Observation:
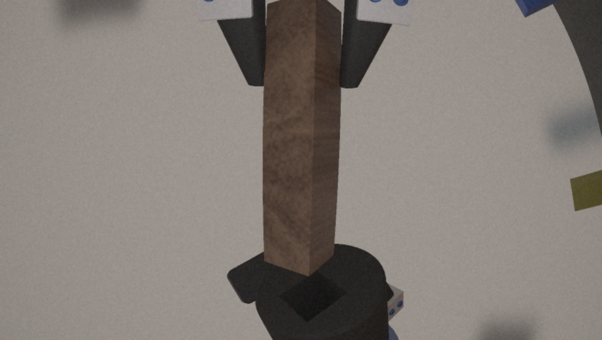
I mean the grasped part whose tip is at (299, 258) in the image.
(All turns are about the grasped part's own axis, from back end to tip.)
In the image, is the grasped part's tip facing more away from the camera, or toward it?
Away

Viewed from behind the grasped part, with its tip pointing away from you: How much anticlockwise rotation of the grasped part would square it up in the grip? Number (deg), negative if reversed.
32
